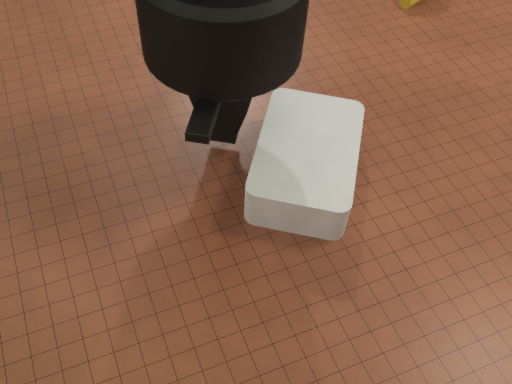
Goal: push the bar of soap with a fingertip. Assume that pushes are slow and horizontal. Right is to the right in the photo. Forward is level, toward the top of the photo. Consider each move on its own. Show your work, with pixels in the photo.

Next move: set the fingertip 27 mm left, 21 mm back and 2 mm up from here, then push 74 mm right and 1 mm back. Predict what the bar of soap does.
Center of mass: (306, 159)
Path: (175, 154) to (302, 160)
The line of the push goes through the center of mass.
That leaves almost no lever to turn it.
Answer: It slides along with almost no turn.

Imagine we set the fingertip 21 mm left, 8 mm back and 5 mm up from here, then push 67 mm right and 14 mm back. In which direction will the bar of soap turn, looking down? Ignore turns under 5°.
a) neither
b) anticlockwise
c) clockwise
Center of mass: (306, 159)
Path: (187, 136) to (302, 157)
The line of the push goes through the center of mass.
That leaves almost no lever to turn it.
Answer: a

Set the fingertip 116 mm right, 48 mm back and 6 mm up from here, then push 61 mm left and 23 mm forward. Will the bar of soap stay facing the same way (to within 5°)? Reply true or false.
Center of mass: (306, 159)
Path: (429, 193) to (317, 159)
Looking along the push, its line passes 1 mm right of the center of mass.
That leaves almost no lever to turn it.
Answer: true

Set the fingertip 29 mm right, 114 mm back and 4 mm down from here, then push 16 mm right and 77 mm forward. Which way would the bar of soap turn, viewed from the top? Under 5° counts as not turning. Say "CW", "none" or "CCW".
Center of mass: (306, 159)
Path: (274, 308) to (299, 186)
Looking along the push, its line passes 1 mm left of the center of mass.
That leaves almost no lever to turn it.
Answer: none

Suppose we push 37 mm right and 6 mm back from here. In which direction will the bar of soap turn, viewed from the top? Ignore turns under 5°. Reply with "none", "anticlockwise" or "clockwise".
Center of mass: (306, 159)
Path: (223, 133) to (284, 142)
Looking along the push, its line passes 15 mm left of the center of mass.
Pushing on the left turns it clockwise.
Answer: clockwise

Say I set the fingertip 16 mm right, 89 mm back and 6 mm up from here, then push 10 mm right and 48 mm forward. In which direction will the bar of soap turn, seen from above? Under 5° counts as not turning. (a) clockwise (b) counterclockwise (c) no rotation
Center of mass: (306, 159)
Path: (249, 253) to (268, 180)
Looking along the push, its line passes 18 mm left of the center of mass.
Pushing on the left turns it clockwise.
Answer: a
